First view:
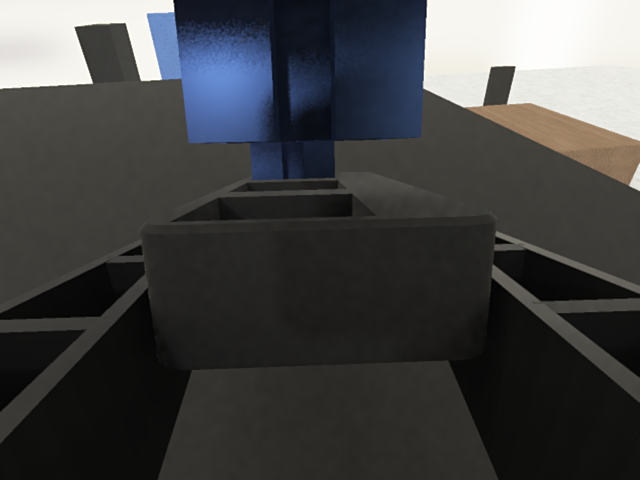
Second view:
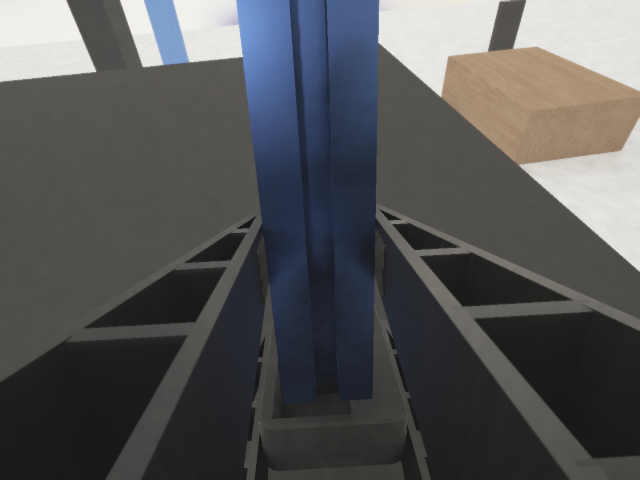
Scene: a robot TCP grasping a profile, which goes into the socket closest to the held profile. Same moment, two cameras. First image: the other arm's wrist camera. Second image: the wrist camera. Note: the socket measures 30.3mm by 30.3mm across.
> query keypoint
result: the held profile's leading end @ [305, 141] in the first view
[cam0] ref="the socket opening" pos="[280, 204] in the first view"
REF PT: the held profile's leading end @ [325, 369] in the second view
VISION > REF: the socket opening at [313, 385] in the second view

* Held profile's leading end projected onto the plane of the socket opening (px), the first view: [308, 207]
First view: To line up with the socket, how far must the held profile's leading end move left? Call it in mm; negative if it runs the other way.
5
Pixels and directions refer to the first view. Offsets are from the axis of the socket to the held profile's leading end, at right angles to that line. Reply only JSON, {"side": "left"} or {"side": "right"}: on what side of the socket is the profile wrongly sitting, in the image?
{"side": "right"}
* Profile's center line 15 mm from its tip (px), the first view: [302, 42]
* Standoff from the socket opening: 11 mm
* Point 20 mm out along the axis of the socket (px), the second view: [310, 343]
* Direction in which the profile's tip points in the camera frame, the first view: [0.02, 0.96, 0.26]
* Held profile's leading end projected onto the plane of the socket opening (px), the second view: [326, 392]
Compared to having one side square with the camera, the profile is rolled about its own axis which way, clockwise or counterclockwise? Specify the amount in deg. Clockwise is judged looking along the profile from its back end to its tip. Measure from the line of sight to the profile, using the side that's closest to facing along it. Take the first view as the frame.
0 deg
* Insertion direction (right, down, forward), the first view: [0.03, 0.97, 0.24]
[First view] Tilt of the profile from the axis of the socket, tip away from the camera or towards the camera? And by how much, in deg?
Away, 1 deg
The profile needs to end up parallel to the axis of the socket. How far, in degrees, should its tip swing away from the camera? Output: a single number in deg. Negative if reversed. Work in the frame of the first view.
-1
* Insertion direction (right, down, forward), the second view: [0.05, 0.92, 0.39]
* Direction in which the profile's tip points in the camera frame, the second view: [0.05, 0.91, 0.41]
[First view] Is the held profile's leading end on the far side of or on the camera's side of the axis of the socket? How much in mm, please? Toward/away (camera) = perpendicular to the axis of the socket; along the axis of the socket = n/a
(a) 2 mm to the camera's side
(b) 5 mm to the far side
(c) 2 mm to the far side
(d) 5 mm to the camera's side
d
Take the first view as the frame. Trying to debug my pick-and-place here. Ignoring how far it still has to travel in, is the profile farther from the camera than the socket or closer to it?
Closer
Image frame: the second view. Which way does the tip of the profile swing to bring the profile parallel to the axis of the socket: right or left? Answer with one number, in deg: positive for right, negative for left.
0
